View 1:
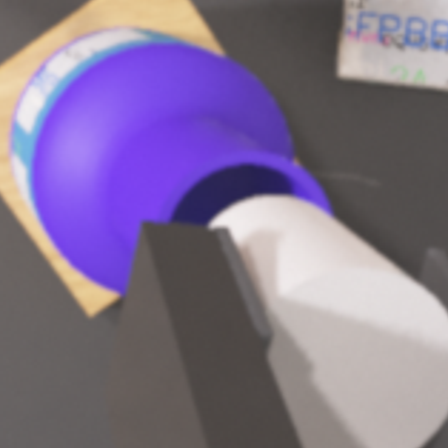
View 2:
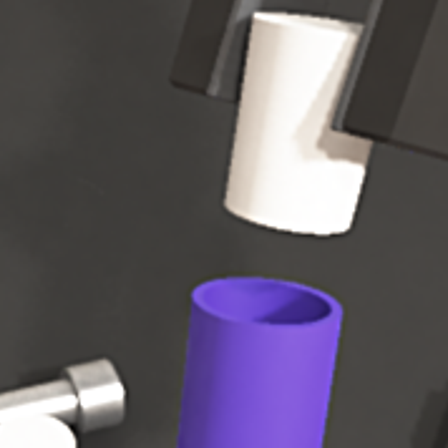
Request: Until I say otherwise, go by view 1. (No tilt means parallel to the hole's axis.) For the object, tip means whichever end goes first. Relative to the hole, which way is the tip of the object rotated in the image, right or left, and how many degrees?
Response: Right, 3 degrees

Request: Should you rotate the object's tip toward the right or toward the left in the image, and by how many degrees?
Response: Toward the left, 3°

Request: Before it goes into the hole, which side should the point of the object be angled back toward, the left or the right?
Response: It should be angled back toward the left.

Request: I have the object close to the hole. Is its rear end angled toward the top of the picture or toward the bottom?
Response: Bottom

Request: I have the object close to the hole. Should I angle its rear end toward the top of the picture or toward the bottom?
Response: Top

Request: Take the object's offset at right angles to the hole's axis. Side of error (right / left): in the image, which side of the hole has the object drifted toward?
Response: Left

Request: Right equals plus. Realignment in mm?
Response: 1.5 mm

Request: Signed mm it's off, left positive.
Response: 1.5 mm
